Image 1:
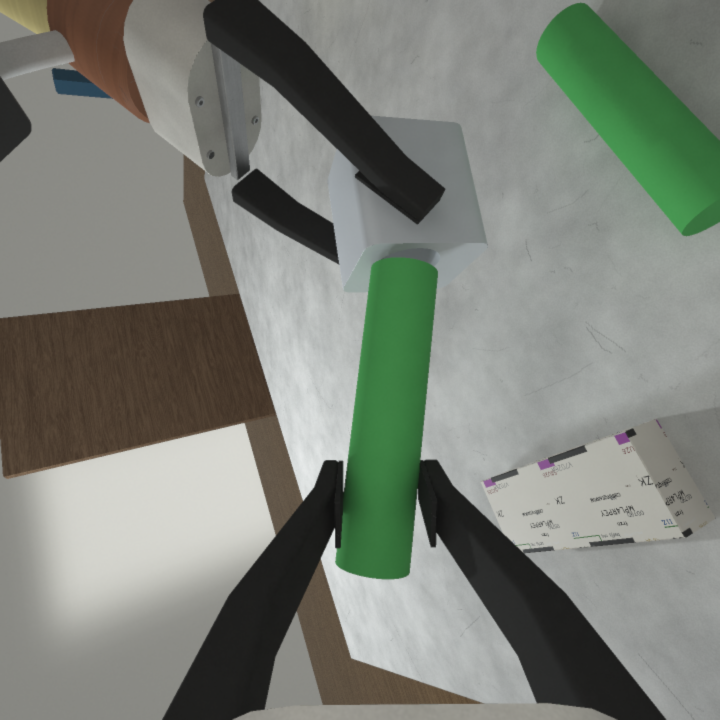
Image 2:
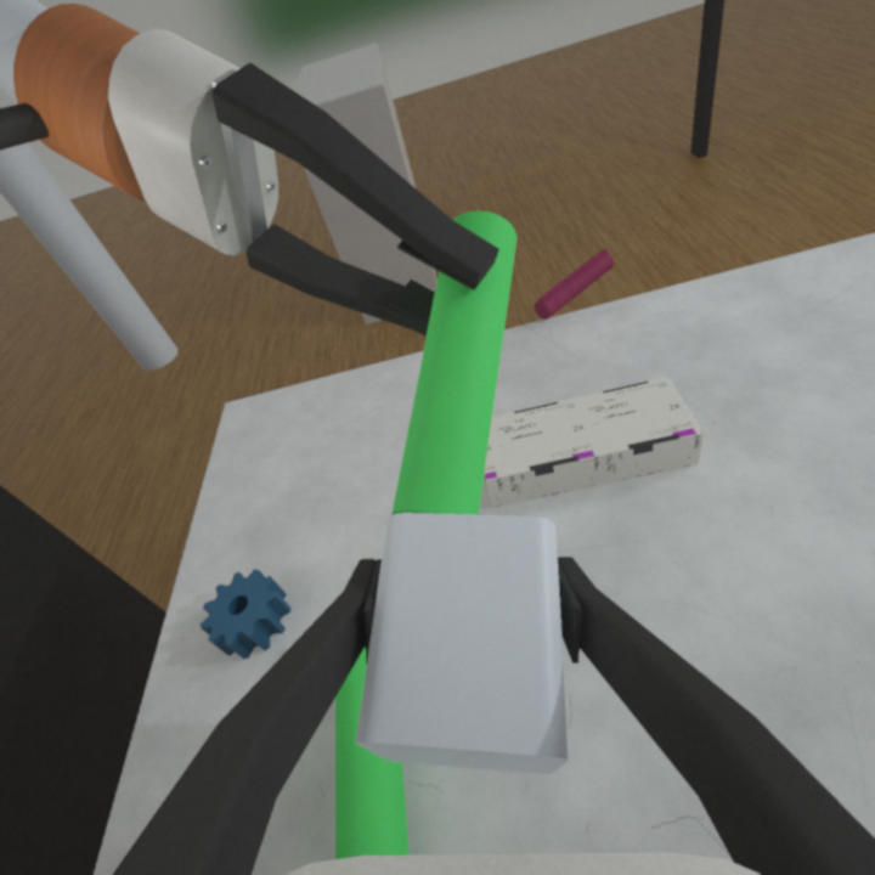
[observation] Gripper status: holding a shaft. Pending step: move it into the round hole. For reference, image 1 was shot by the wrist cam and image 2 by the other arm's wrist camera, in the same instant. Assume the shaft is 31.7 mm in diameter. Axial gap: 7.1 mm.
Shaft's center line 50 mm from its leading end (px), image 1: (393, 375)
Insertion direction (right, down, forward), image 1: [-0.14, -0.97, 0.21]
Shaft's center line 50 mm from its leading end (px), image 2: (454, 400)
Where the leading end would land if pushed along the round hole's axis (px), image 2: (432, 540)
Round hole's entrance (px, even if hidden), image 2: (453, 547)
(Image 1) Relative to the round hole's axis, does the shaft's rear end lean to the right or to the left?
Left
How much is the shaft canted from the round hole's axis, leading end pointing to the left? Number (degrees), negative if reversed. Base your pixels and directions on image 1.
-15
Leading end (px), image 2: (433, 522)
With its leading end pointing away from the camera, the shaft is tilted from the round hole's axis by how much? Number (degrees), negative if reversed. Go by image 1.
0
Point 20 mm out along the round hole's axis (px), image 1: (413, 301)
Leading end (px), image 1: (404, 271)
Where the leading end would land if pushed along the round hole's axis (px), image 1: (401, 257)
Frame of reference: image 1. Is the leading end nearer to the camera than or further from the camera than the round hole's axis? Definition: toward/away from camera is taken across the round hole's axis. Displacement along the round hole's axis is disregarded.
Nearer
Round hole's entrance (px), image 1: (407, 264)
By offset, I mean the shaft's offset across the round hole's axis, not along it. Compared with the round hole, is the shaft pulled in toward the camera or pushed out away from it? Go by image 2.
Pulled in
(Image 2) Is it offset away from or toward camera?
Toward
